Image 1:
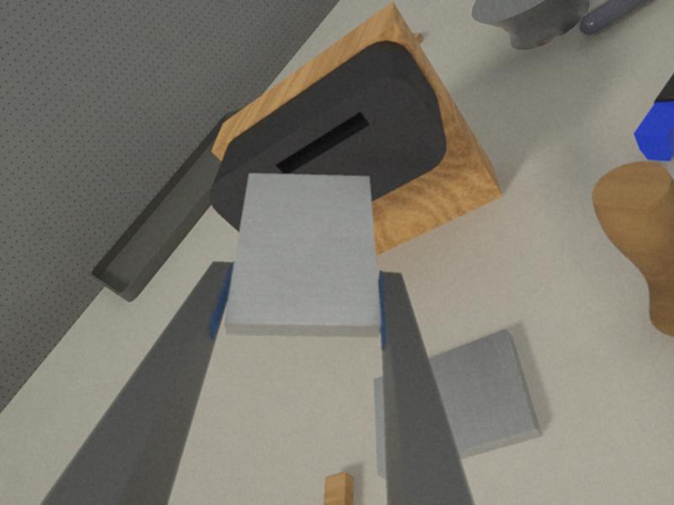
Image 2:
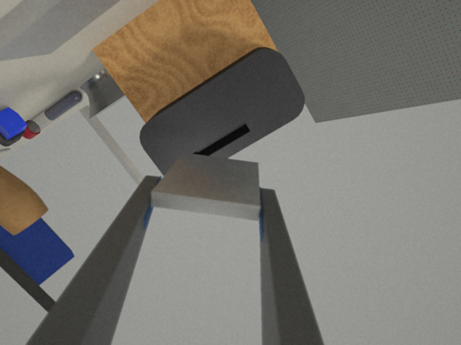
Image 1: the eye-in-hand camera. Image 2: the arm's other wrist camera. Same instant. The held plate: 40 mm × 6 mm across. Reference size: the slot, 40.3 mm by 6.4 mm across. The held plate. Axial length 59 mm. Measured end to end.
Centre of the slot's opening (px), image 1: (320, 145)
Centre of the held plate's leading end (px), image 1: (309, 181)
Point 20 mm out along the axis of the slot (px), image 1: (317, 176)
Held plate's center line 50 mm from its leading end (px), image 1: (304, 301)
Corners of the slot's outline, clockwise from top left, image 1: (275, 164), (360, 111), (370, 124), (285, 176)
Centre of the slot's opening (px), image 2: (218, 144)
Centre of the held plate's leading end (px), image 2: (219, 162)
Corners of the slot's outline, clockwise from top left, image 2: (187, 156), (244, 122), (250, 131), (193, 164)
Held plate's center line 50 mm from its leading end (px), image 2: (207, 197)
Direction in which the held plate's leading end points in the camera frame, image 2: [0.06, -0.29, 0.95]
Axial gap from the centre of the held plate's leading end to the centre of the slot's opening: 26.1 mm
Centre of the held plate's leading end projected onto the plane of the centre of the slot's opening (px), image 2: (221, 147)
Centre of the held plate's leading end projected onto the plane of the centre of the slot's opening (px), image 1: (315, 140)
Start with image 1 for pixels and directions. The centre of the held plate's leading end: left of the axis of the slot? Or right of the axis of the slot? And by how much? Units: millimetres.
Left, 2.3 mm
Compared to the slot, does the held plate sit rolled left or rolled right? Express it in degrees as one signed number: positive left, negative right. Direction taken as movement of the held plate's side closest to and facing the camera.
-39
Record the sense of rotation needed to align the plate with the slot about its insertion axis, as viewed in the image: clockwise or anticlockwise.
anticlockwise
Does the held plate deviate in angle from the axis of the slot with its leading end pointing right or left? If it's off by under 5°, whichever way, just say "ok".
ok
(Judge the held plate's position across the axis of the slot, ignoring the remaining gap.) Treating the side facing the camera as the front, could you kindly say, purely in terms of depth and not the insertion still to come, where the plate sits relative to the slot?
In front of it
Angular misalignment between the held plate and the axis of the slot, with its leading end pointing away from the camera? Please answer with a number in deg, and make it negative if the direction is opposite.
-4
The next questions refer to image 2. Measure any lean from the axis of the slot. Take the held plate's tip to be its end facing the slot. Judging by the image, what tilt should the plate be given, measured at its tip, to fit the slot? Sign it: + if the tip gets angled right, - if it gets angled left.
-3°
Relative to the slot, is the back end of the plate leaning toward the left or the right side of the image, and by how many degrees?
Toward the left side, 3 degrees
